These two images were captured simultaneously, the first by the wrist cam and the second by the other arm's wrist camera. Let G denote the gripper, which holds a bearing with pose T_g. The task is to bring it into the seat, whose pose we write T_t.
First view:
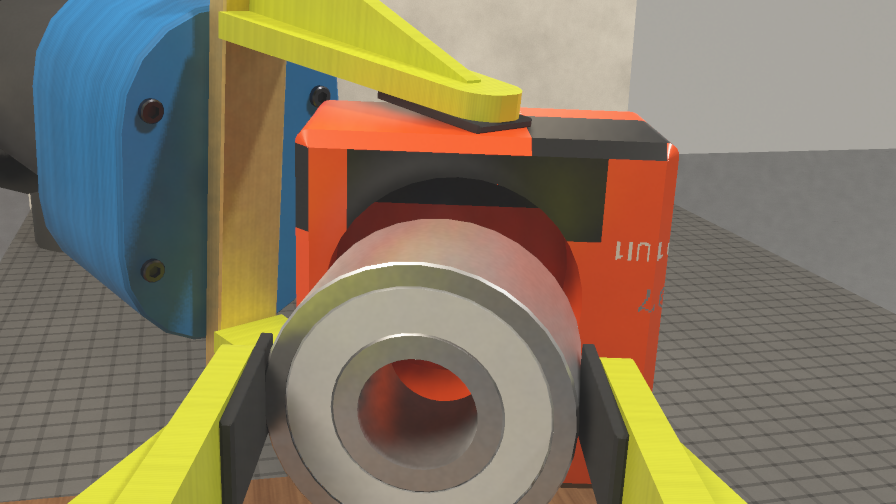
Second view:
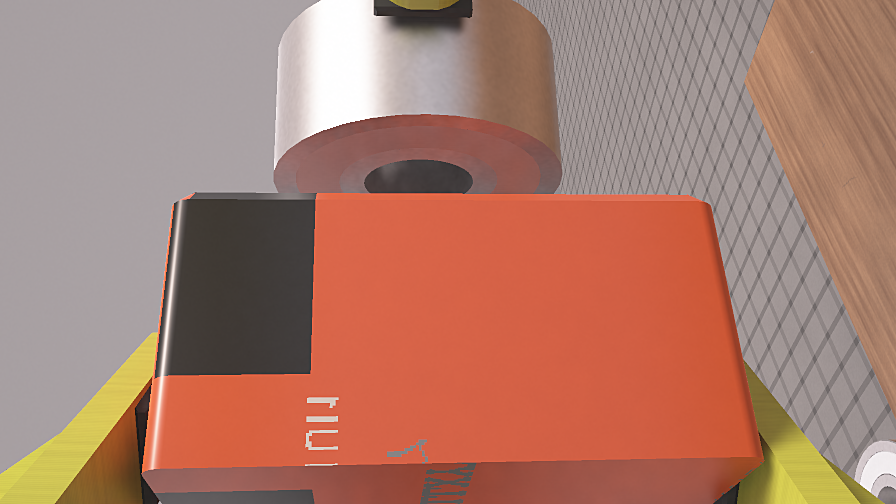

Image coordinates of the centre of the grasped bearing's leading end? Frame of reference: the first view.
(441, 352)

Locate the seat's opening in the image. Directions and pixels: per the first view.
(452, 303)

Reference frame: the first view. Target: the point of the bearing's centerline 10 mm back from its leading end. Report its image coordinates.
(429, 383)

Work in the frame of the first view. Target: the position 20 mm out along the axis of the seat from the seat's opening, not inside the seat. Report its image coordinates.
(454, 356)

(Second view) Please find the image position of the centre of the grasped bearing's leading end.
(418, 183)

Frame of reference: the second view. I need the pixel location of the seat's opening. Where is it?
(406, 285)

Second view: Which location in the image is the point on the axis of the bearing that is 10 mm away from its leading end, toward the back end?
(417, 117)

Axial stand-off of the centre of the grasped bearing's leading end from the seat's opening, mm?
15 mm

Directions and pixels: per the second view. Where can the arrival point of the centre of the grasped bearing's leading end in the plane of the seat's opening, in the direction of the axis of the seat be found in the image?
(421, 279)

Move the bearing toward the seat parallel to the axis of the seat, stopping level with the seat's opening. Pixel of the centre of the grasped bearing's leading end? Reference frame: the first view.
(441, 314)

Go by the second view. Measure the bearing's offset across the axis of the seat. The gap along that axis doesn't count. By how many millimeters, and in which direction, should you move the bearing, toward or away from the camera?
2 mm away from the camera

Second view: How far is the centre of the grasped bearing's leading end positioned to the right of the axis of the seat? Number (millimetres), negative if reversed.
+2

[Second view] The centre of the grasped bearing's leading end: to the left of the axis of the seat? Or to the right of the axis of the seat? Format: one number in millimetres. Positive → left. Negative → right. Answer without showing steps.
-2

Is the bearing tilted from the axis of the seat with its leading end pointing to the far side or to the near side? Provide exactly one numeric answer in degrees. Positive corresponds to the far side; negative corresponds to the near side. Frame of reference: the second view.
+9

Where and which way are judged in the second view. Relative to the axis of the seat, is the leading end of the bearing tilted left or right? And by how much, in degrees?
1 degree left
